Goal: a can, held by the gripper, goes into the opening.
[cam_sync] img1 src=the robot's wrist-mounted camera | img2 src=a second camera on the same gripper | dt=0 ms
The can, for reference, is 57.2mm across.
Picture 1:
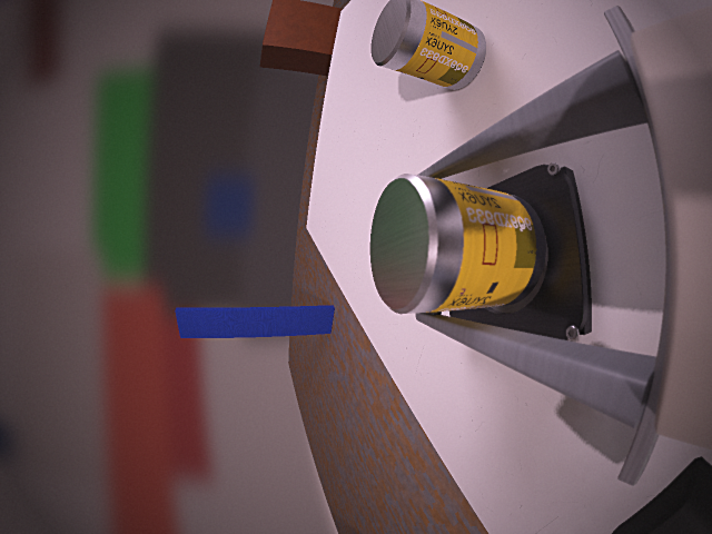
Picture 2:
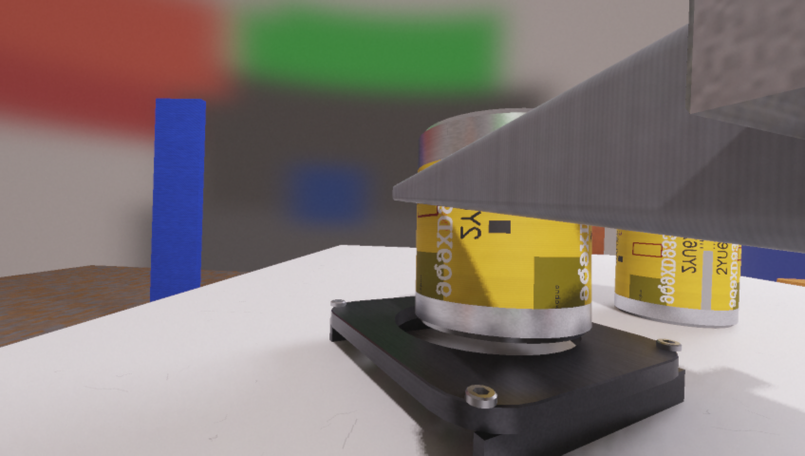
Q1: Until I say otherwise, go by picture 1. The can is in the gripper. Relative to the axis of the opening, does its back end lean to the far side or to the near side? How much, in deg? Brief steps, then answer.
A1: If it were straight, the can would be seen about 40° from end-on
It's seen about 43° from end-on
Its back end leans 43 - 40 = 3° to the far side, so its leading end points to the near side
Answer: Far side, 3°
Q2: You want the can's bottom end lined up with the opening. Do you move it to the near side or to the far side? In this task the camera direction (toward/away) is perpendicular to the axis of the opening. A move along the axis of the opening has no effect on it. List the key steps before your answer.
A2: Picture 1: leading end at (504, 249), opening at (499, 255)
Picture 2: leading end at (497, 320), opening at (482, 322)
Let g be the gap along the axis, d the offset away from picture 1's camera, and s the offset downward in picture 1
s ≈ -3.1 mm
In picture 1 it looks -2.6 mm out along the axis: 0.65 g + 0.76 d + 0.01 s = -2.6
In picture 2 it looks 0.9 mm out along the axis: 0.97 g + 0.22 d - 0.14 s = 0.9
Solving: g = 1.5 mm, d = -4.7 mm
Answer: Far side
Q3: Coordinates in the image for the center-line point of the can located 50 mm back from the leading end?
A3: (424, 244)
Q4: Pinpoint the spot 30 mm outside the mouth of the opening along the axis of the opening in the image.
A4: (458, 253)
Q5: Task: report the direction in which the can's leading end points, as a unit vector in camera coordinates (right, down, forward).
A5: [0.95, 0.01, 0.32]
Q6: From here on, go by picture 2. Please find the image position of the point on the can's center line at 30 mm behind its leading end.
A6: (498, 234)
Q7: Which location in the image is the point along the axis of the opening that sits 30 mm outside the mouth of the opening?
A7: (485, 237)
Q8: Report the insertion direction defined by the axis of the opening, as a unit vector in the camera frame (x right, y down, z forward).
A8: [-0.03, 1.00, 0.01]
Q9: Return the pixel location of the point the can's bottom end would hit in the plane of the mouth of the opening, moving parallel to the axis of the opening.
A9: (497, 325)
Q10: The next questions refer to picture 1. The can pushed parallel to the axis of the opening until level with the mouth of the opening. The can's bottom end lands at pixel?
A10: (506, 249)
